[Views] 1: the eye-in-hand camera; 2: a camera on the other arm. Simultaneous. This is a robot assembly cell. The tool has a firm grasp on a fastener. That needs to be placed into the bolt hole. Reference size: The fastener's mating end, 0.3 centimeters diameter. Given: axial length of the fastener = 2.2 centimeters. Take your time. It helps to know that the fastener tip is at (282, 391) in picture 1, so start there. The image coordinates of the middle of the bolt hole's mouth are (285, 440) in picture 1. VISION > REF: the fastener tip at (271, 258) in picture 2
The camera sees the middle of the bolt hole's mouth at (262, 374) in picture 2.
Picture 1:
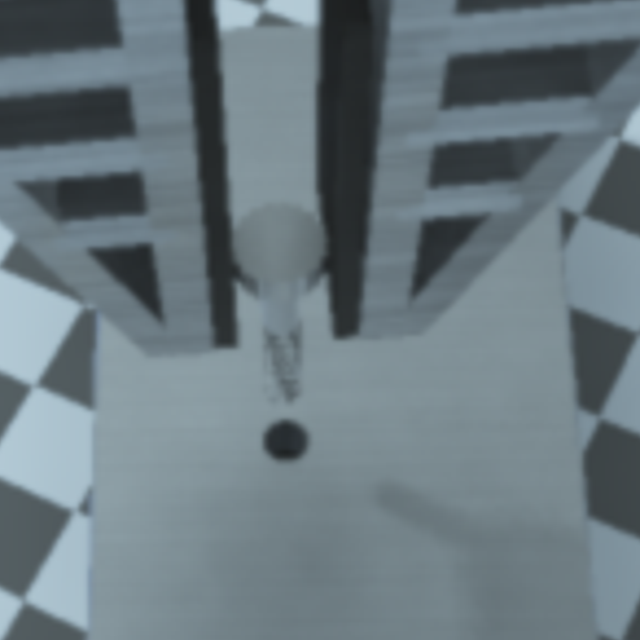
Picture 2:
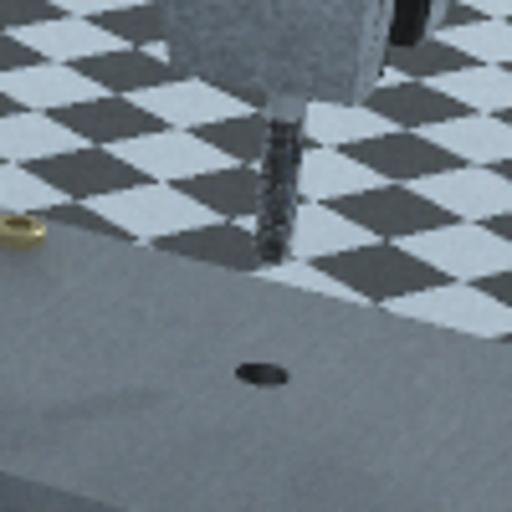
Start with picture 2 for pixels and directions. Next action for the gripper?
It's lined up and straight, so slide it straight in.
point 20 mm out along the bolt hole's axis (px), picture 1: (283, 325)
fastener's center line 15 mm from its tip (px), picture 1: (280, 296)
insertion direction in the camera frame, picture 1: [0.08, 0.44, 0.90]
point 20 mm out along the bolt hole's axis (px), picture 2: (284, 130)
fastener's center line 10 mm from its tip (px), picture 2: (284, 135)
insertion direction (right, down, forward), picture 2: [-0.02, 0.95, 0.32]
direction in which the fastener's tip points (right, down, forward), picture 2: [-0.03, 0.95, 0.32]
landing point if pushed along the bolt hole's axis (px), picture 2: (261, 372)
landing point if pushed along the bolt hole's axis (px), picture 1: (284, 442)
